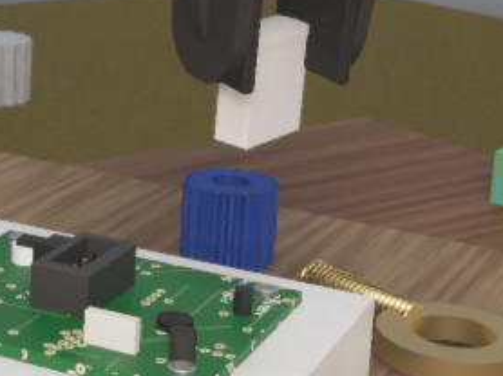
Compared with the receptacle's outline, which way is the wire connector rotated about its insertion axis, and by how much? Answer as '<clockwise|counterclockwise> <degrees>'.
clockwise 15
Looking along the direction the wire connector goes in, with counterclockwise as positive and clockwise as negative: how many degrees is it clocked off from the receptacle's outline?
-15°
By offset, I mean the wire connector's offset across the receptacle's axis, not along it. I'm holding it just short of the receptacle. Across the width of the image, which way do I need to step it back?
To the left.
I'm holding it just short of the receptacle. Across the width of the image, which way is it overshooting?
To the right.
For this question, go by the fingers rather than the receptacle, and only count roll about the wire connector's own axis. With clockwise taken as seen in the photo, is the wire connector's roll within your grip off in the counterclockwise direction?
Yes
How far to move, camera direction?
13.4 mm away from the camera.
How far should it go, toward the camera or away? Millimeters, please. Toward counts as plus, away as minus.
-13.4 mm
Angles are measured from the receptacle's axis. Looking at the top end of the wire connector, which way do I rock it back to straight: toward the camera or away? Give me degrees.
Away from the camera, 4°
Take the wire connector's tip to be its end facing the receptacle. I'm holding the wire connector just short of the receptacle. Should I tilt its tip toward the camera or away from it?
Toward the camera.
